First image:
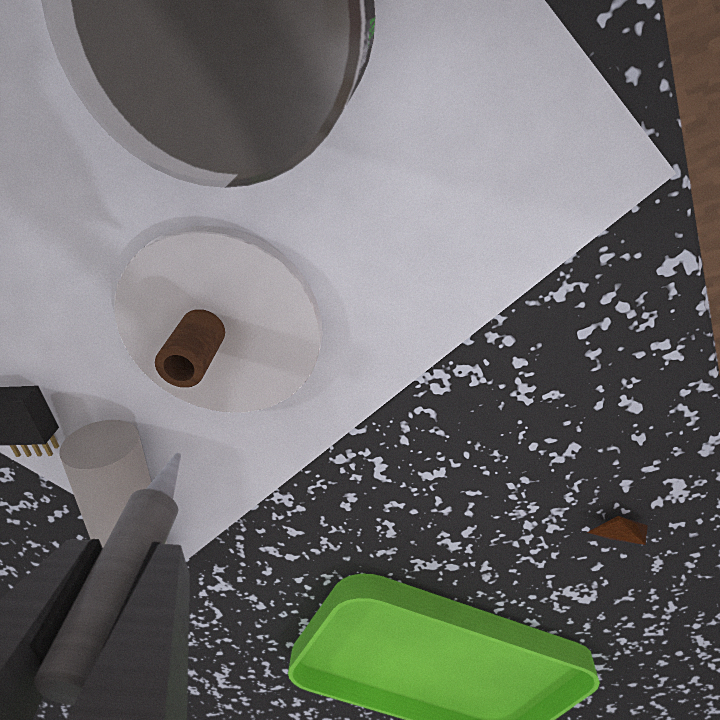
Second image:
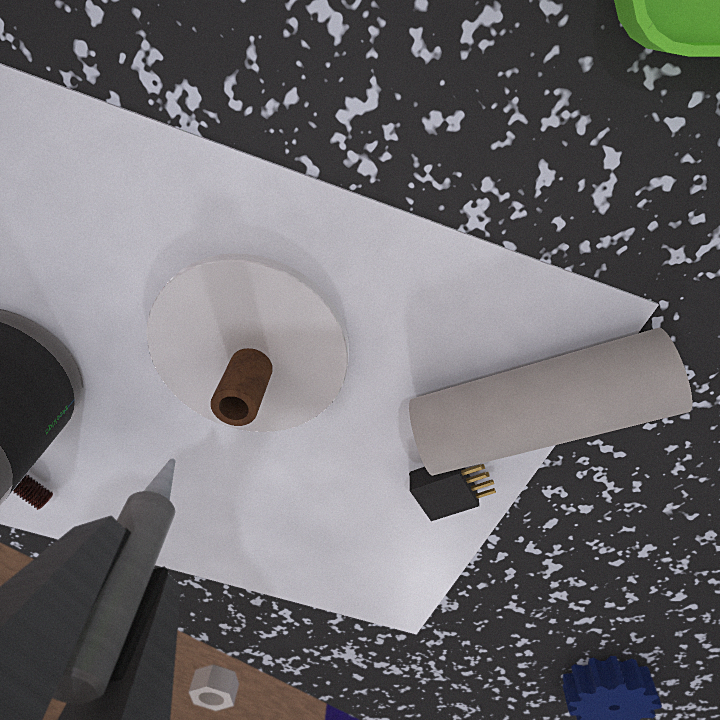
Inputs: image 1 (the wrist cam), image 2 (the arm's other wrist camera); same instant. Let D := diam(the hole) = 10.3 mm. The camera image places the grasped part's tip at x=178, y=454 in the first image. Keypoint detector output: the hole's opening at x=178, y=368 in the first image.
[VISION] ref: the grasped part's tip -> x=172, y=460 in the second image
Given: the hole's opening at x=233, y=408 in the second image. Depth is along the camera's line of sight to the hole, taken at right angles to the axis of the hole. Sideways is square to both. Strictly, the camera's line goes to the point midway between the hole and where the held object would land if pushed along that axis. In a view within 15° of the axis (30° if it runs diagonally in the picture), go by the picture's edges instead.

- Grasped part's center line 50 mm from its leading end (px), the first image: x=90, y=640
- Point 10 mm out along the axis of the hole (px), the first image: x=167, y=385
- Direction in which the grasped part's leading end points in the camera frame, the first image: [0.08, -0.58, 0.81]
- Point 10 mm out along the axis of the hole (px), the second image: x=225, y=427
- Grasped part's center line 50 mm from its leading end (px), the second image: x=92, y=638
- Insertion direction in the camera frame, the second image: [0.07, -0.54, 0.84]
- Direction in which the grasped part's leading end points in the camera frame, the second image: [0.02, -0.53, 0.85]
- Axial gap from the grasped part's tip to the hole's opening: 0.039 m
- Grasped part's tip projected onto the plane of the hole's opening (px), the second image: x=214, y=377
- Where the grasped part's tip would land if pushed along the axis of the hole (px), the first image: x=219, y=372
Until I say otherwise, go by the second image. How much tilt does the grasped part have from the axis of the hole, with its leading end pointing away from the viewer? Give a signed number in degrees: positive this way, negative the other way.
2
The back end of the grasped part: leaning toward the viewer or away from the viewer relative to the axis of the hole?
Toward
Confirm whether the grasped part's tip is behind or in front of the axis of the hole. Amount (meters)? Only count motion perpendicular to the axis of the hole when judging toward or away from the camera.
In front, 0.009 m
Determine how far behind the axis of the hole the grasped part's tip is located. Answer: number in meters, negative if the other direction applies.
-0.009
